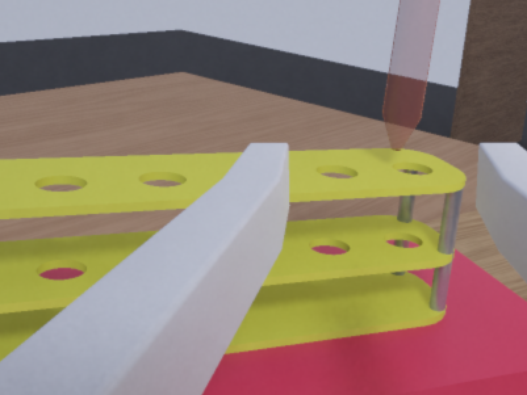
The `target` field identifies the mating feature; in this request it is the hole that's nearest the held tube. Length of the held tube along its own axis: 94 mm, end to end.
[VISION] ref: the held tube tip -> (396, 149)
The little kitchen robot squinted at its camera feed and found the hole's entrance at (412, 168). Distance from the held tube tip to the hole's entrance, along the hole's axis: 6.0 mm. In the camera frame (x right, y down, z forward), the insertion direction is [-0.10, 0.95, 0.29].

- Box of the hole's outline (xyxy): [392, 162, 432, 174]
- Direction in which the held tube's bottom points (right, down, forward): [-0.14, 0.97, 0.21]
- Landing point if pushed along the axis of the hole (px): (393, 169)
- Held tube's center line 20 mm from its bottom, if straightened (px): (404, 81)
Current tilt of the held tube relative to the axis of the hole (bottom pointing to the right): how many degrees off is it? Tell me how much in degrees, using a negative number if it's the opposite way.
-2
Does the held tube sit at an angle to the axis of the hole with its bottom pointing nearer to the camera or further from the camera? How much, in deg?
Nearer, 5°
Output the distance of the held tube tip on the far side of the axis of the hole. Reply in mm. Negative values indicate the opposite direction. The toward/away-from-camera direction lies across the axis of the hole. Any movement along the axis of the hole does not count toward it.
-3.5
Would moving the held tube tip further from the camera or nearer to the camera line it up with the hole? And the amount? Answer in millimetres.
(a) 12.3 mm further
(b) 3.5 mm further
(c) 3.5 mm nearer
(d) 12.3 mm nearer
b
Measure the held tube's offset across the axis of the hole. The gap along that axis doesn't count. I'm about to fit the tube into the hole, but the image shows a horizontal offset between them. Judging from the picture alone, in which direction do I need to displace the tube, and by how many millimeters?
Right, 5.5 mm.
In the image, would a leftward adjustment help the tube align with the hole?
No
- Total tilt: 5°
